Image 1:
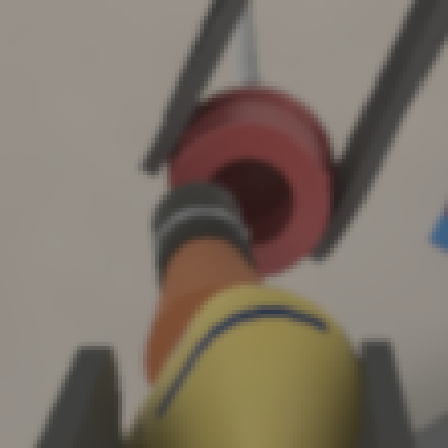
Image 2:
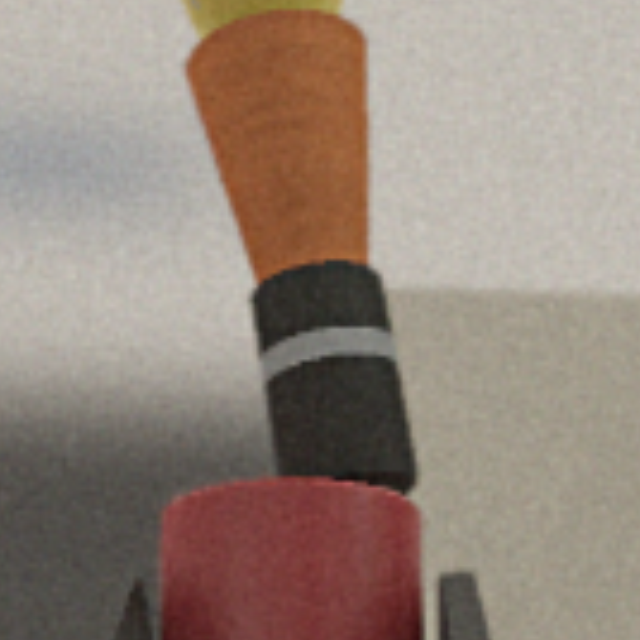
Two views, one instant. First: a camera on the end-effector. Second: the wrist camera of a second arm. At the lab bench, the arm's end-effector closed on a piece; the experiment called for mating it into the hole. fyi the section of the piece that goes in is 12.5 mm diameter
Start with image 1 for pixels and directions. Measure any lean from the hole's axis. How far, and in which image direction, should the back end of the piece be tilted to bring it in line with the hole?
7° to the left
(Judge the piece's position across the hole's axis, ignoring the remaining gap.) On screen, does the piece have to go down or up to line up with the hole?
Up
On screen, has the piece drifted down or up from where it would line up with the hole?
Down
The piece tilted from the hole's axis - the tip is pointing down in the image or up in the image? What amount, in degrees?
Up, 6°
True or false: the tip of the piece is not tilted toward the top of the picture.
False
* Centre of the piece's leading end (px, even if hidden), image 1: [196, 223]
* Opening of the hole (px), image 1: [248, 202]
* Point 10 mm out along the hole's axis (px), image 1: [246, 221]
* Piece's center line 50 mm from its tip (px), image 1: [228, 382]
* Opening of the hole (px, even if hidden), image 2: [292, 512]
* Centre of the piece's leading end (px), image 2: [351, 494]
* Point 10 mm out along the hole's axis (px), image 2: [291, 401]
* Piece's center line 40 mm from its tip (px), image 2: [282, 95]
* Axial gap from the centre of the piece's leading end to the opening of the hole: 0.0029 m
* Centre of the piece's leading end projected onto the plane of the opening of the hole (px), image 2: [352, 526]
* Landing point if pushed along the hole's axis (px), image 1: [197, 218]
